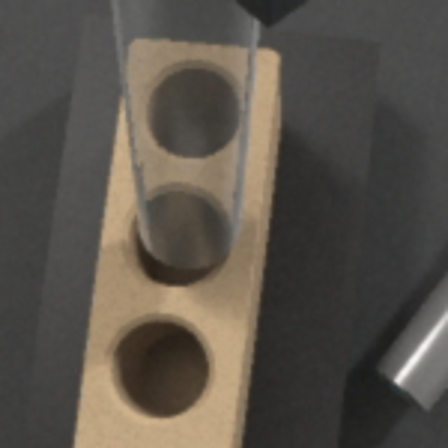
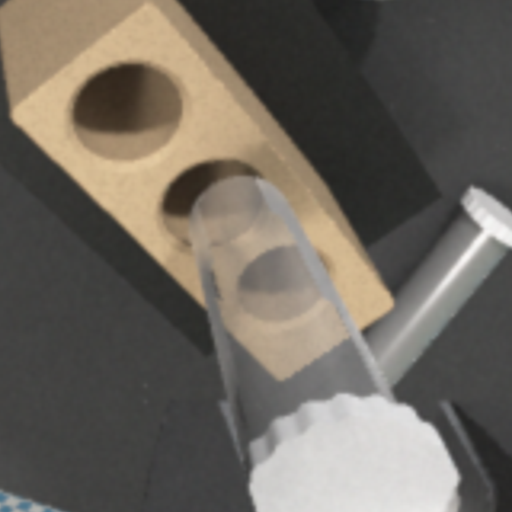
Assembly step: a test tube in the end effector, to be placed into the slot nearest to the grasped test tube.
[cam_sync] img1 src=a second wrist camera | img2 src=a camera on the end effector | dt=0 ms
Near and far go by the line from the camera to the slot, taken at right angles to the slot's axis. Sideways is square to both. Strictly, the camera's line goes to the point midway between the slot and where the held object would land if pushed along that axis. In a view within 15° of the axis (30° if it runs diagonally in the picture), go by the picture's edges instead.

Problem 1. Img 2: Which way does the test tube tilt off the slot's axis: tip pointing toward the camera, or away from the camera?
Away
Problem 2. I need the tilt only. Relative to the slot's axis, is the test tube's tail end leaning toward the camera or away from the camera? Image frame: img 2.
Toward
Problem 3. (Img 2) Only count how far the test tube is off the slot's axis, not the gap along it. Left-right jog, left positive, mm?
4 mm
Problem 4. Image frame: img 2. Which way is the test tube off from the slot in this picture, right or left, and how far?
Right, 4 mm
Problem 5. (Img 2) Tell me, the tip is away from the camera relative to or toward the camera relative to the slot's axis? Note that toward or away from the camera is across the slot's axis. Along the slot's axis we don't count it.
Toward
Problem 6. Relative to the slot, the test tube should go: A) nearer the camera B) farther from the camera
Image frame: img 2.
B
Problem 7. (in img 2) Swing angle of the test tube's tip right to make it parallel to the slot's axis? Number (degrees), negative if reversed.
-1
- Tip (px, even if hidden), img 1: (189, 224)
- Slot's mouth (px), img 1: (175, 237)
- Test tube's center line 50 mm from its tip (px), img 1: (188, 116)
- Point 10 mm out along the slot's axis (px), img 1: (171, 231)
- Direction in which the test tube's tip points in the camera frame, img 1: [0.00, 0.32, 0.95]
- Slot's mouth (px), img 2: (213, 209)
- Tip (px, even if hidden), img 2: (241, 225)
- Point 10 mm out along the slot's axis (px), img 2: (223, 231)
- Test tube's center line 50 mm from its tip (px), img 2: (273, 308)
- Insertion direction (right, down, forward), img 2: [-0.16, -0.69, 0.70]
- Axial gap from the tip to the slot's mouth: 14 mm
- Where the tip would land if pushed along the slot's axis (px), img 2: (226, 194)
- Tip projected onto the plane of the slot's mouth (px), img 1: (195, 234)
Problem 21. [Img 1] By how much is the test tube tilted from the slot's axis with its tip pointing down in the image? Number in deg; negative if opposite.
16
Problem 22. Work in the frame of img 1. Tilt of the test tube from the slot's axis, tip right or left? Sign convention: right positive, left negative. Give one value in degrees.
-5
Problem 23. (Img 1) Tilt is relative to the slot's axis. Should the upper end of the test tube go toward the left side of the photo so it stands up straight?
Yes
